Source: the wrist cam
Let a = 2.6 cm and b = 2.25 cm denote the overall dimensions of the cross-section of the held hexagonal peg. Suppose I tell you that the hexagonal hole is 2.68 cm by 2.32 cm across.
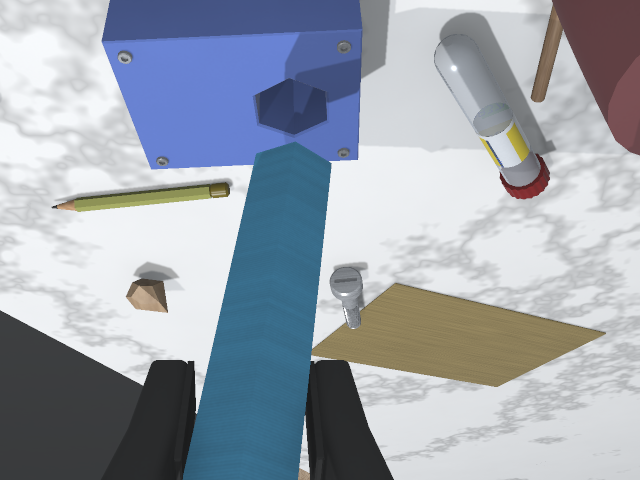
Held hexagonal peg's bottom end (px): (292, 174)
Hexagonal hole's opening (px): (291, 109)
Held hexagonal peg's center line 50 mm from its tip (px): (270, 308)
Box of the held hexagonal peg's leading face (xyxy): [255, 142, 331, 203]
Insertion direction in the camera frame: [-0.04, -0.84, 0.54]
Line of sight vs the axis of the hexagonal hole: 46°
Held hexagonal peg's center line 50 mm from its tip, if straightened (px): (295, 325)
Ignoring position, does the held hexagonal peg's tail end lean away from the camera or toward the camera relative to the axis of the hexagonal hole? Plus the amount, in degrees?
Toward, 10°
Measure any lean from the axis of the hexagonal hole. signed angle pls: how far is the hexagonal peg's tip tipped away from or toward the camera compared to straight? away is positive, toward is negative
+10°
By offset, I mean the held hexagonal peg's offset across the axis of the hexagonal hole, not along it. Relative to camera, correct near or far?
Far
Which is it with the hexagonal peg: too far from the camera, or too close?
Too close to the camera, 4.7 mm.
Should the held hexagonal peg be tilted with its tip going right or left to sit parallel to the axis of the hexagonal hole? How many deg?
Left, 7°
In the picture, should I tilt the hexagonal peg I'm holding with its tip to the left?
Yes
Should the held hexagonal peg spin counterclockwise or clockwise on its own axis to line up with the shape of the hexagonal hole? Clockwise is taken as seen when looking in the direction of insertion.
Counterclockwise
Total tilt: 12°
